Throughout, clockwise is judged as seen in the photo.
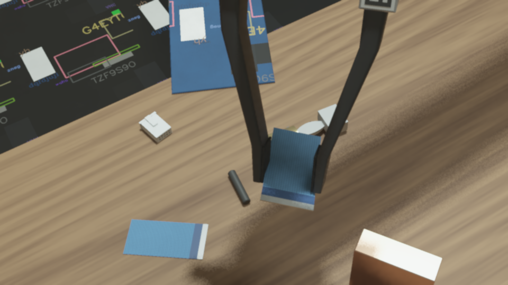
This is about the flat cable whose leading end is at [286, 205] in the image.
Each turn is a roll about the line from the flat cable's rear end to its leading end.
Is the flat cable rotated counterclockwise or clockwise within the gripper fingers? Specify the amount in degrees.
10° clockwise
